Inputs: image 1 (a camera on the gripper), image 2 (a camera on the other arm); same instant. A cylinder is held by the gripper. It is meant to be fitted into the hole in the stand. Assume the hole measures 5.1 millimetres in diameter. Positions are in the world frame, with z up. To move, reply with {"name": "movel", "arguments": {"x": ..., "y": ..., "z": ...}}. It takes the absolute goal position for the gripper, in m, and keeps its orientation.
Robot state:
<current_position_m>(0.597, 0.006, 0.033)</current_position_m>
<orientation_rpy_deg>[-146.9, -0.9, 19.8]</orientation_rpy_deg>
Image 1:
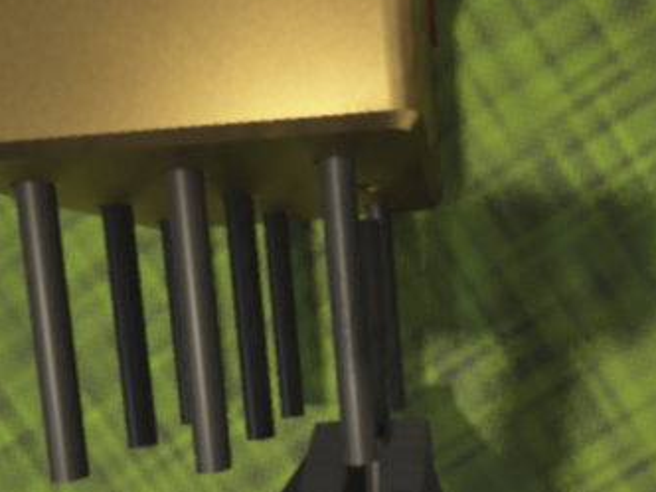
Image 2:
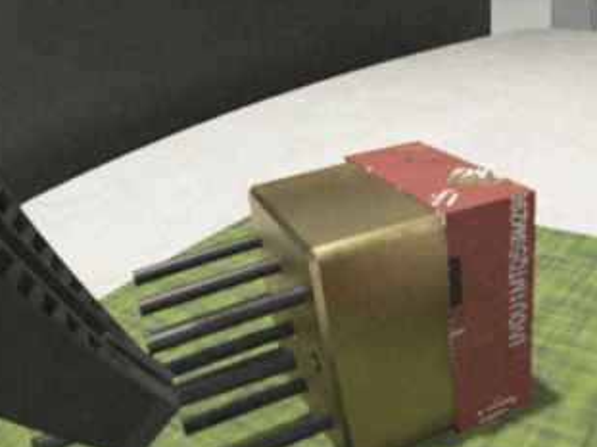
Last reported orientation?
[-146.9, -0.9, 19.8]
